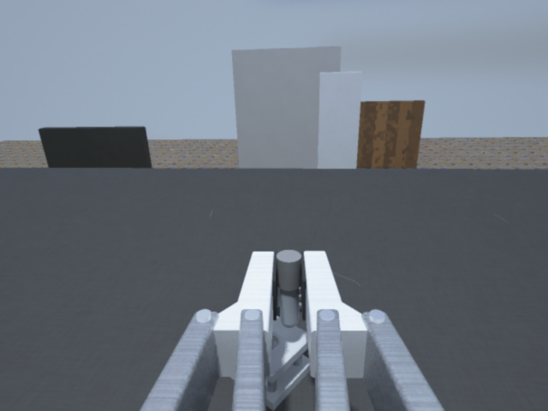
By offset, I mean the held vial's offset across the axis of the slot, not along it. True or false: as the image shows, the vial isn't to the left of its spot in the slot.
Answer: True
